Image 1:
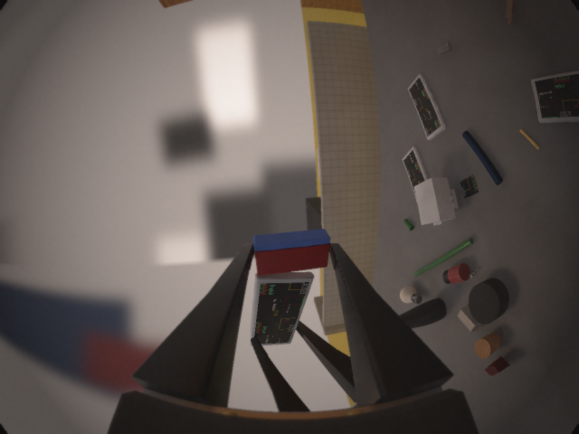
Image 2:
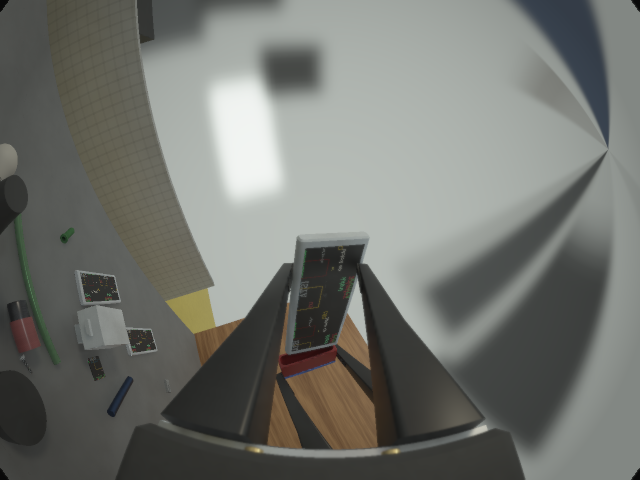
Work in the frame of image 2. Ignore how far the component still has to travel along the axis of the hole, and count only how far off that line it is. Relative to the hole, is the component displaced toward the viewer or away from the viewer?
Away from the viewer
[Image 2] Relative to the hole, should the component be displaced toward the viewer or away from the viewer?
Toward the viewer
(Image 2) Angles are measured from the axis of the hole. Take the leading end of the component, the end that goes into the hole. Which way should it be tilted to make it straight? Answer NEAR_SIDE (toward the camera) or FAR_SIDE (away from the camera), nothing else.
FAR_SIDE
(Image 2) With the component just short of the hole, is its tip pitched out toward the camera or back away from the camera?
Out toward the camera
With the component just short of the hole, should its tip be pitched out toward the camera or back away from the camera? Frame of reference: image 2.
Back away from the camera
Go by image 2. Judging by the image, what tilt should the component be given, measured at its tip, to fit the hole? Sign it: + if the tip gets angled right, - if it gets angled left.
8°
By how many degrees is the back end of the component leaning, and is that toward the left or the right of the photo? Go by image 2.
8°, toward the right.
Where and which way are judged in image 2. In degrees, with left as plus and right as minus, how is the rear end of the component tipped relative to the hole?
-8°
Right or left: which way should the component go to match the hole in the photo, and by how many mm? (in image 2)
Left, 4.3 mm
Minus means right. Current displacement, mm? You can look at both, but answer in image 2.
-4.3 mm
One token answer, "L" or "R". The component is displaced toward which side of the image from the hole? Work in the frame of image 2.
R
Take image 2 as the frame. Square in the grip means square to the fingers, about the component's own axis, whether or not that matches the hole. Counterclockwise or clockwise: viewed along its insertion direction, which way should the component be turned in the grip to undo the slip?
It should be turned clockwise in the grip.
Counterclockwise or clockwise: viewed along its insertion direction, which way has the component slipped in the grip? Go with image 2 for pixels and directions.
It has slipped counterclockwise in the grip.
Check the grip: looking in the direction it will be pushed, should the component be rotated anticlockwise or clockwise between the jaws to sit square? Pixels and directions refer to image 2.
It should be rotated clockwise between the jaws.
